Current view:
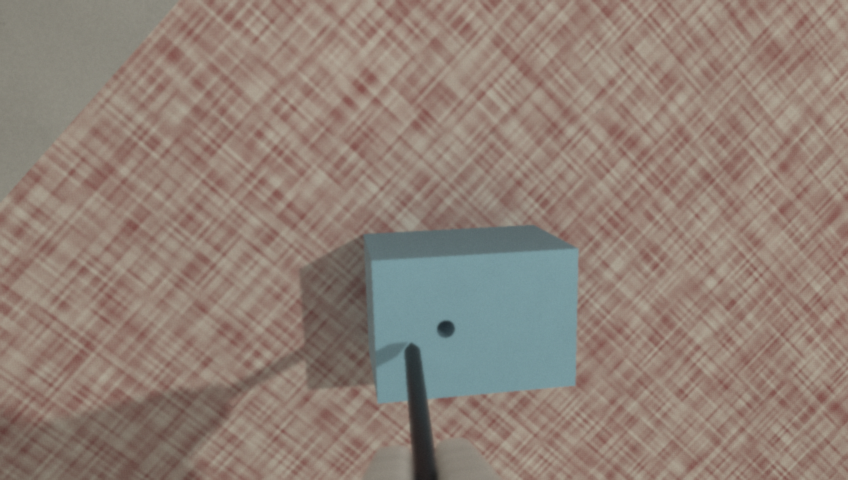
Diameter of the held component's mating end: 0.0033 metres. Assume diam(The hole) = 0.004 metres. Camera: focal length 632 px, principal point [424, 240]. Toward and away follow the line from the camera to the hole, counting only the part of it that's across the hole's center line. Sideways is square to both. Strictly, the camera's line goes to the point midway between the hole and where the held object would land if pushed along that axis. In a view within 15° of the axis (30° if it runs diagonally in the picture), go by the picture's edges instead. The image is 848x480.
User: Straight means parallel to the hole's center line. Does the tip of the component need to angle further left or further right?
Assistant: Further left

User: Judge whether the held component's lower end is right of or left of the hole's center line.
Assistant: Left

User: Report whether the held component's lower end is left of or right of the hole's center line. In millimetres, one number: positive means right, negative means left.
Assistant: -8.0
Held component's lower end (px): [411, 343]
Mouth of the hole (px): [445, 329]
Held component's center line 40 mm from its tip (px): [422, 440]
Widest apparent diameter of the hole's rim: 18 px
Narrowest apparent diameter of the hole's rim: 17 px
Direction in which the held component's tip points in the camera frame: [-0.06, -0.20, 0.98]
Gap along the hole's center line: 1.7 mm
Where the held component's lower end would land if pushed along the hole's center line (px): [410, 340]
